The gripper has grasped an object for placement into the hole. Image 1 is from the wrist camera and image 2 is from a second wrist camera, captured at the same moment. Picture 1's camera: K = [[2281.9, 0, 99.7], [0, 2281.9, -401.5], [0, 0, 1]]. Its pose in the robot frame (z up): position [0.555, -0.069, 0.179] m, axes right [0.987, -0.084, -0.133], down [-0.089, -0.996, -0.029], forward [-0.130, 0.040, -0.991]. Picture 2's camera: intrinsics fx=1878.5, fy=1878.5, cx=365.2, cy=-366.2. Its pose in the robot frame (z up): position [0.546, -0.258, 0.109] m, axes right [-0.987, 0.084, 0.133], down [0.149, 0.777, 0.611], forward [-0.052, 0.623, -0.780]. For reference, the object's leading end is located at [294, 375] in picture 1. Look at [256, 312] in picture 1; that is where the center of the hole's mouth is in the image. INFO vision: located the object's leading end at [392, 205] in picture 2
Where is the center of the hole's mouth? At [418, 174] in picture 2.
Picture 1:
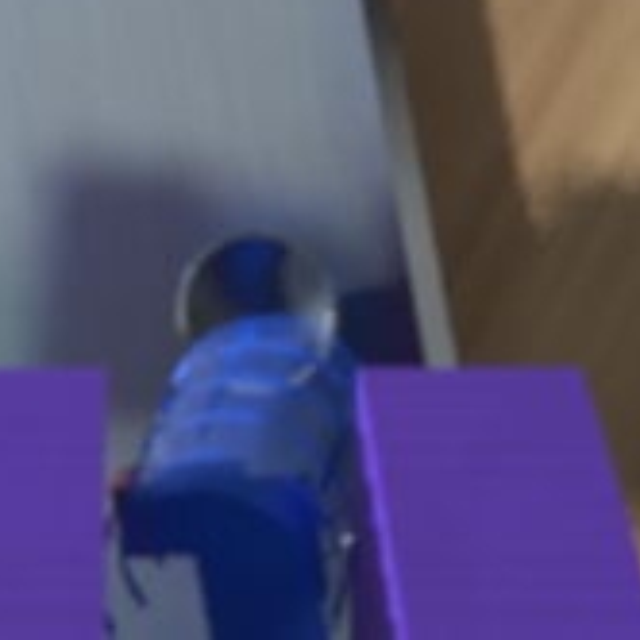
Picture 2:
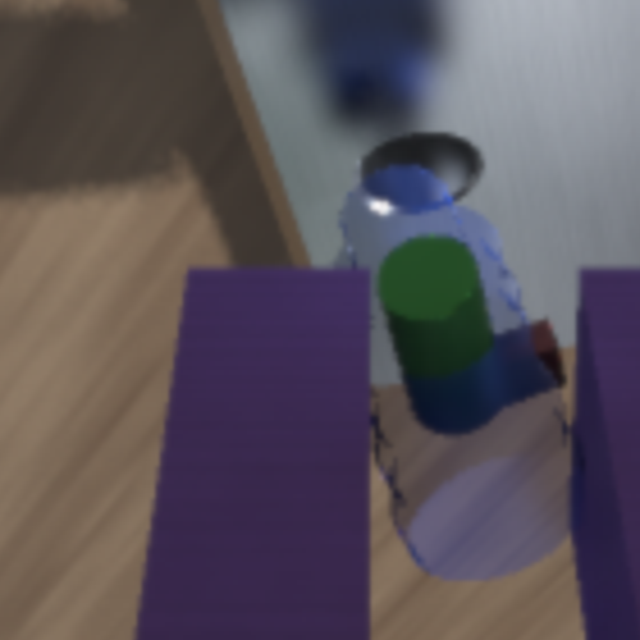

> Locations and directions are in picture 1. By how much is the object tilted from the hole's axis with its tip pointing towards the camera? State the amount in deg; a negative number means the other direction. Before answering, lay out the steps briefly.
If it were straight, the object would be seen about 17° from end-on
It's seen about 27° from end-on
Its tail end leans 27 - 17 = 10° away from the camera, so its tip points towards the camera
Answer: 10
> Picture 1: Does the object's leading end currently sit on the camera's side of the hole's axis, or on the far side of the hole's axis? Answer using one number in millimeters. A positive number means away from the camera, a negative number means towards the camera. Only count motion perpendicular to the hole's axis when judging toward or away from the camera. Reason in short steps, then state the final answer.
Picture 1: tip at [294, 375], hole at [256, 312]
Picture 2: tip at [392, 205], hole at [418, 174]
Let g be the gap along the axis, d the offset away from picture 1's camera, and s the offset to the right in picture 1
s ≈ 3.5 mm
In picture 1 it looks 3.5 mm out along the axis: 0.28 g + 0.96 d - 0.03 s = 3.5
In picture 2 it looks 2.1 mm out along the axis: 0.82 g - 0.55 d - 0.18 s = 2.1
Solving: g = 4.9 mm, d = 2.3 mm
Answer: 2.3
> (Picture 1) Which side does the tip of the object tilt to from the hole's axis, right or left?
right
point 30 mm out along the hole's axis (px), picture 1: [224, 451]
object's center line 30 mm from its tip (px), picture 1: [213, 597]
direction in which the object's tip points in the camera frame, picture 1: [0.24, -0.11, 0.96]
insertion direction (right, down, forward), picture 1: [0.13, 0.03, 0.99]
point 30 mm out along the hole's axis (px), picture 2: [479, 501]
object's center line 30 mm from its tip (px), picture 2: [498, 512]
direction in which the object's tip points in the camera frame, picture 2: [-0.24, -0.49, 0.84]
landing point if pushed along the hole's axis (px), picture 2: [384, 157]
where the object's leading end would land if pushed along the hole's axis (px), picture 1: [297, 354]
